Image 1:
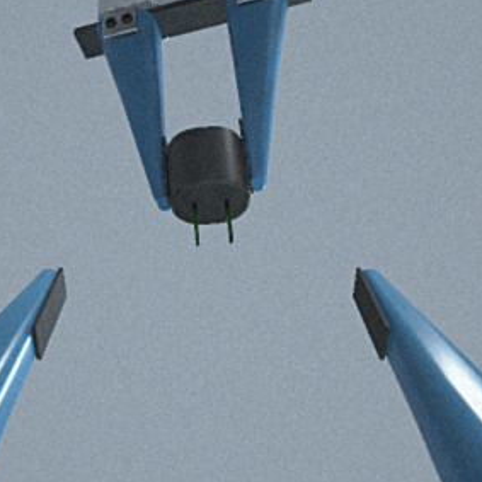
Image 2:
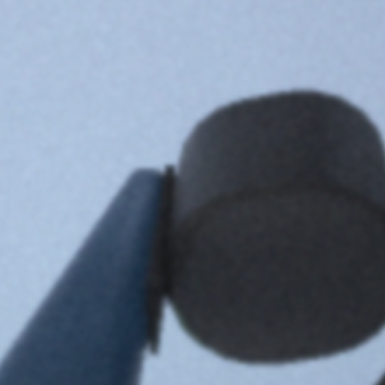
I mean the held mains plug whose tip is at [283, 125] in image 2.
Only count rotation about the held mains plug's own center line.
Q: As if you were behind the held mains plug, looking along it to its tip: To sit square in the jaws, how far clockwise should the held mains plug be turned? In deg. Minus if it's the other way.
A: 11

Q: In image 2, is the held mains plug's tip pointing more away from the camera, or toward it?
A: Away

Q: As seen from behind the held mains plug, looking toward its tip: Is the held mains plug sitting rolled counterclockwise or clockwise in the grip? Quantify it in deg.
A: Counterclockwise, 11 degrees

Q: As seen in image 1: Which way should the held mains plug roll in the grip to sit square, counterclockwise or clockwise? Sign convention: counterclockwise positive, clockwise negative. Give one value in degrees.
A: 11
